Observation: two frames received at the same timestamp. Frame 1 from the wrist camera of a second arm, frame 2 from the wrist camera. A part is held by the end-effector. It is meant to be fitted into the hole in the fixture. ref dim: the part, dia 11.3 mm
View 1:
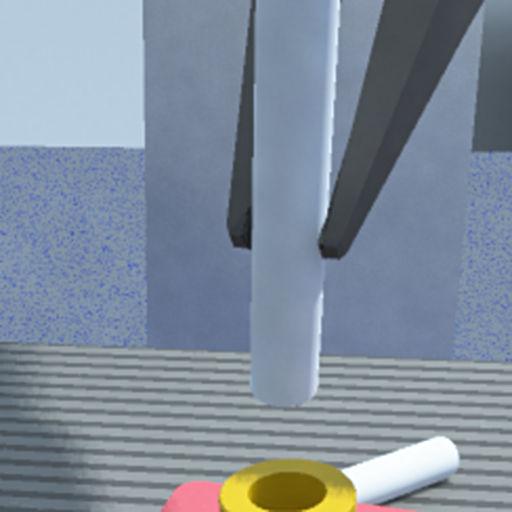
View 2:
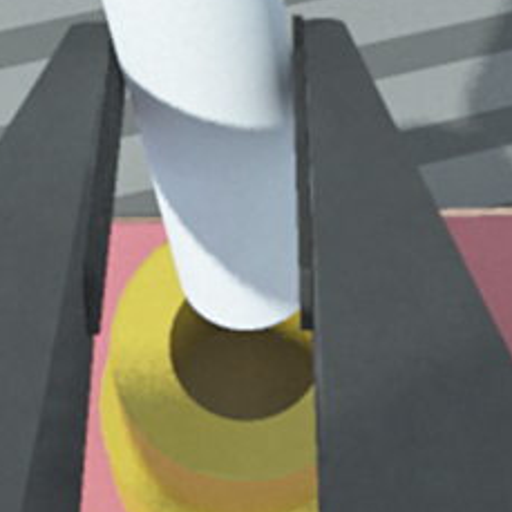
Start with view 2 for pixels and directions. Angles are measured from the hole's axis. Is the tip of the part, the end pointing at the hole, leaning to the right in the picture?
Yes
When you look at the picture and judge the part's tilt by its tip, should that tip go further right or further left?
The tip should go further left.
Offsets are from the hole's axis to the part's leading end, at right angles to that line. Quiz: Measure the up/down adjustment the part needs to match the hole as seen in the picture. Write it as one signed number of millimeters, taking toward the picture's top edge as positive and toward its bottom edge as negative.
-0.8 mm
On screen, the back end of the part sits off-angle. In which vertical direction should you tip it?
Down
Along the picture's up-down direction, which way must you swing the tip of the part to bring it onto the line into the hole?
Upward
